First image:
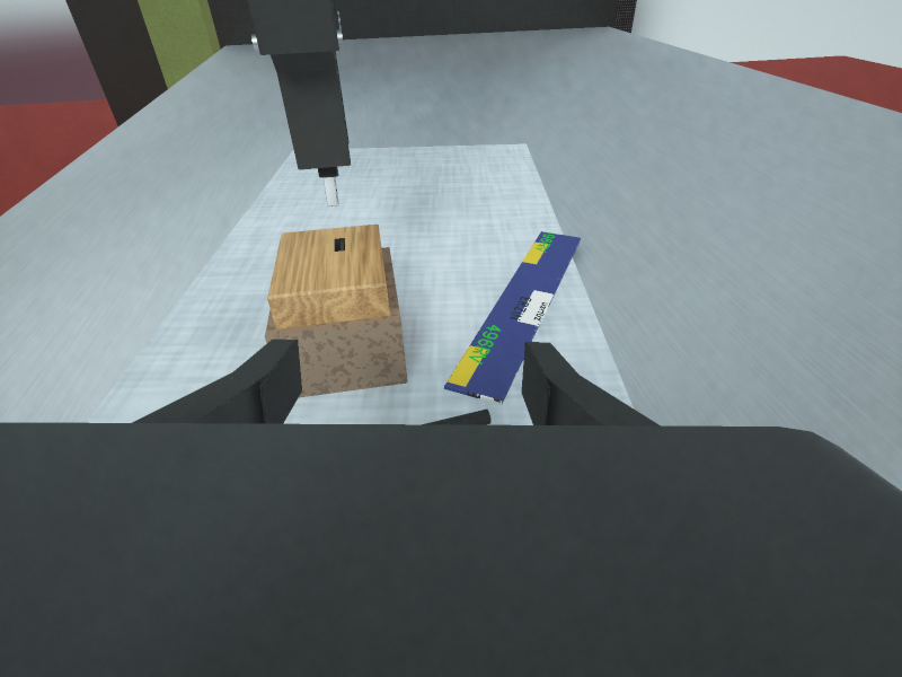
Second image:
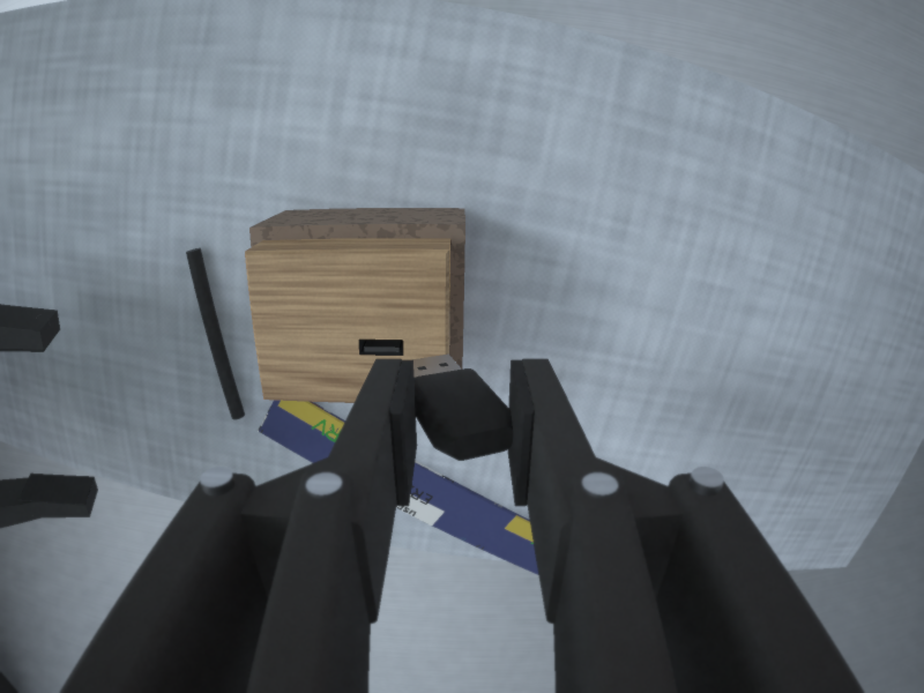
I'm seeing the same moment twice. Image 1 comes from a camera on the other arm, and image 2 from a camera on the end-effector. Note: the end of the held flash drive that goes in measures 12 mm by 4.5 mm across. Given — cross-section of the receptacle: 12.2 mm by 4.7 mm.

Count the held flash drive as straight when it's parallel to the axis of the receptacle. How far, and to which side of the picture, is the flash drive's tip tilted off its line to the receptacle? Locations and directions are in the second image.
20° to the left

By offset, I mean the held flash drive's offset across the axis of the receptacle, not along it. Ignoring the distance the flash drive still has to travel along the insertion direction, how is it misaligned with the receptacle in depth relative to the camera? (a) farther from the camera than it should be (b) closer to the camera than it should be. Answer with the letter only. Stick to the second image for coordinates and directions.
b

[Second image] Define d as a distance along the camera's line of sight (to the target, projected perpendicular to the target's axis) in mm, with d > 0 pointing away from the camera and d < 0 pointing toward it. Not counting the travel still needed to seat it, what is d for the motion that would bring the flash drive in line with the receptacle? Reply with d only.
4

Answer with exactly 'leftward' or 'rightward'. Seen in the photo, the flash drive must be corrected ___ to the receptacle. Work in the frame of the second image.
leftward

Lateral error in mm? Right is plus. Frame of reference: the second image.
12 mm

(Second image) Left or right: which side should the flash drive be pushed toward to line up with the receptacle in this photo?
left
